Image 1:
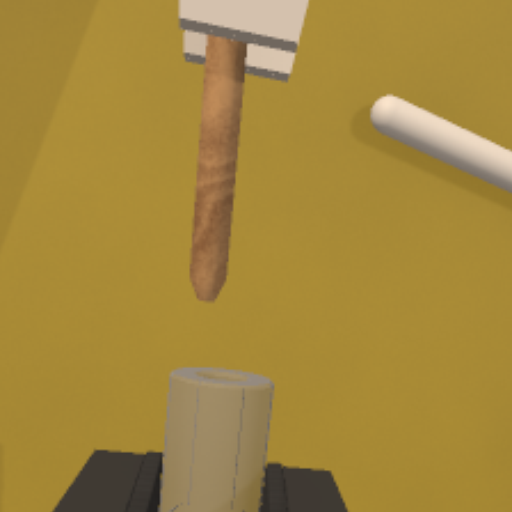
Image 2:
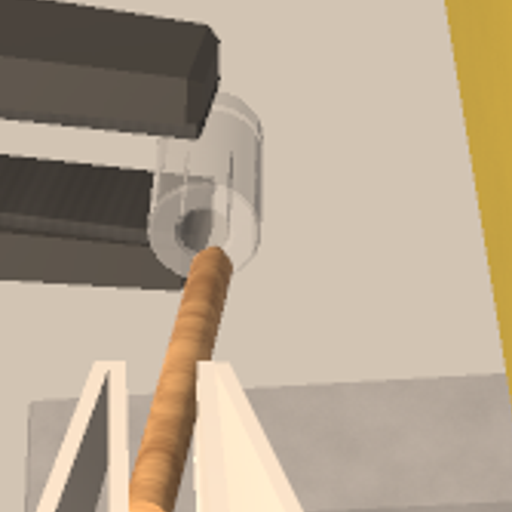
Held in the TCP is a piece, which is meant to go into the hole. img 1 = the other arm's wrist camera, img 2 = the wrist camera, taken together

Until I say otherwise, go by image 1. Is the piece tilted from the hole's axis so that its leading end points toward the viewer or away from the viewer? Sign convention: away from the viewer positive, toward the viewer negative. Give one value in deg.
6
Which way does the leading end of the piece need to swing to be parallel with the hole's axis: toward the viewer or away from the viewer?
toward
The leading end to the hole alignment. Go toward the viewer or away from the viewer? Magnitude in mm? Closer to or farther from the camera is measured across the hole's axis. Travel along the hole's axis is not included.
1.5 mm toward
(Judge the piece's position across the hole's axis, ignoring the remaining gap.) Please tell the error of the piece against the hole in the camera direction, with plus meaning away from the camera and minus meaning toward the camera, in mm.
+1.5 mm
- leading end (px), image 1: [206, 300]
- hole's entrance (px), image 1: [222, 375]
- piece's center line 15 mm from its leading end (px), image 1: [216, 167]
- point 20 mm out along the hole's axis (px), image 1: [239, 203]
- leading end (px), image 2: [215, 254]
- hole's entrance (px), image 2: [204, 233]
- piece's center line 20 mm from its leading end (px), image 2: [187, 361]
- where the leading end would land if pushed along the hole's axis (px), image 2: [218, 212]
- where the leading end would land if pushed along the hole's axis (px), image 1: [199, 371]
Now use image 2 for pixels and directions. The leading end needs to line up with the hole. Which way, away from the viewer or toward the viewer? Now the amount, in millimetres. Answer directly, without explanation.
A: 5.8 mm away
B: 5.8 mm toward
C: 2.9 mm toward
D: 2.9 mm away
D
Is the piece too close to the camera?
Yes.
